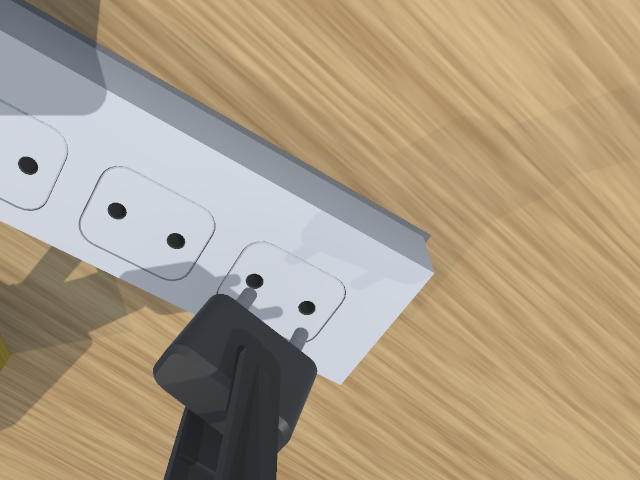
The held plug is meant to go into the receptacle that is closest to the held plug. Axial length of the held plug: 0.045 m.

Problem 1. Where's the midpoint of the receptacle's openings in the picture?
[281, 294]
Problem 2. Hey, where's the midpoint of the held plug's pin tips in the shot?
[276, 313]
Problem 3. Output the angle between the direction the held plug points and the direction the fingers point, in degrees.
15°
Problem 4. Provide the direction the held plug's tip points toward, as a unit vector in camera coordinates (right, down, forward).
[0.24, -0.38, 0.89]
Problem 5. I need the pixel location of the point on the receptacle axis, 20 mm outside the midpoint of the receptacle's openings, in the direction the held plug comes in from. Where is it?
[277, 334]
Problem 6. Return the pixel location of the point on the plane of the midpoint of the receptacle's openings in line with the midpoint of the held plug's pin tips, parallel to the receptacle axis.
[278, 286]
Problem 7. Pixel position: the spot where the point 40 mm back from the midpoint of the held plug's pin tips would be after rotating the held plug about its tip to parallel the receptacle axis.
[266, 412]
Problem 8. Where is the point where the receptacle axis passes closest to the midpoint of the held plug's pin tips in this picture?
[278, 321]
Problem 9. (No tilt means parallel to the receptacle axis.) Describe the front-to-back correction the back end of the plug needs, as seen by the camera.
Leaning away from the camera
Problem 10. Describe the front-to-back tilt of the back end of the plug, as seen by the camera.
Leaning toward the camera
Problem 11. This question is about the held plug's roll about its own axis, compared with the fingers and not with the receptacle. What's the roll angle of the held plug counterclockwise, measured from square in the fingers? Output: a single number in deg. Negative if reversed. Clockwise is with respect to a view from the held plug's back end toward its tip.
5
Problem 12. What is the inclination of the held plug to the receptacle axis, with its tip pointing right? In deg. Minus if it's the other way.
14
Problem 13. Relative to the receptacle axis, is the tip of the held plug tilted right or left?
Right
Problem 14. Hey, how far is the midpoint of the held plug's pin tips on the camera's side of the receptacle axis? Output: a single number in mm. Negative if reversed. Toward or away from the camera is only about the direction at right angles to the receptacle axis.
2.9
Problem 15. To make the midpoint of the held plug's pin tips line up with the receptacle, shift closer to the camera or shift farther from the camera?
Farther
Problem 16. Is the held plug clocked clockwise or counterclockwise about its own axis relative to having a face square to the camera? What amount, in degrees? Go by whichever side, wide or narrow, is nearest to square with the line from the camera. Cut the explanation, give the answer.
Clockwise, 7°
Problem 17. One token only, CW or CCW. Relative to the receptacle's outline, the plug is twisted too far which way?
CW
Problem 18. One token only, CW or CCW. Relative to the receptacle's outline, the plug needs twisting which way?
CCW
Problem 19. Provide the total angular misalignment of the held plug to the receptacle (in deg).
15°
